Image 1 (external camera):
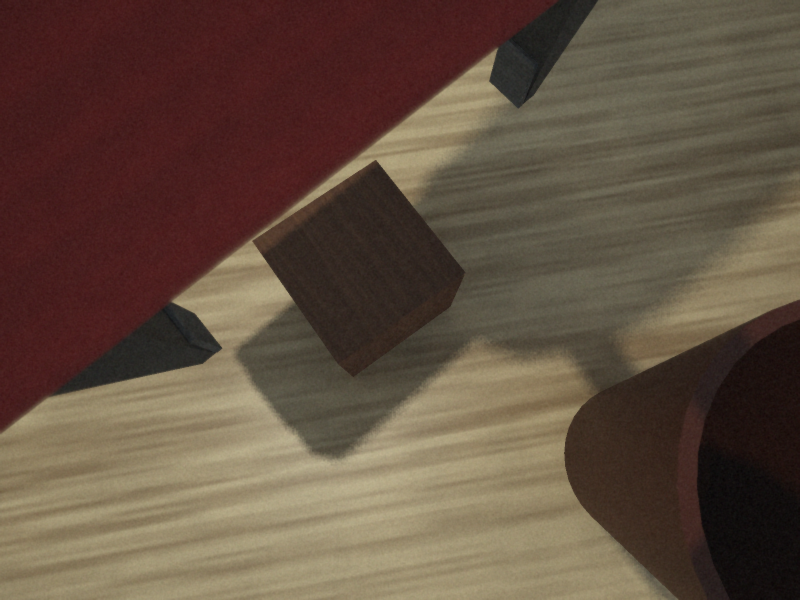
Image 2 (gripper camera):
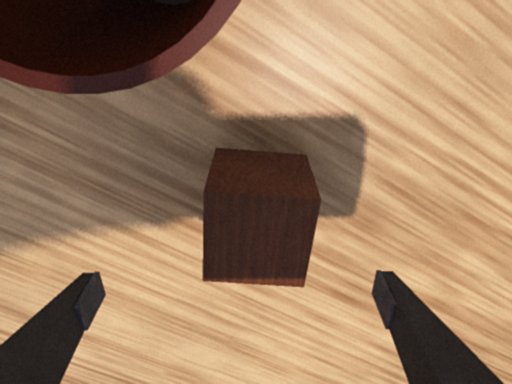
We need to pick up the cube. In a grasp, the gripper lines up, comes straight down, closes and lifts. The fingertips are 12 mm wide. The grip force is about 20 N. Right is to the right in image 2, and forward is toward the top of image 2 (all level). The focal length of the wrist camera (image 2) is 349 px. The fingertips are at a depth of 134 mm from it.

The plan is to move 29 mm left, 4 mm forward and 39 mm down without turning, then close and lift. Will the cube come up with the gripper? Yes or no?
No
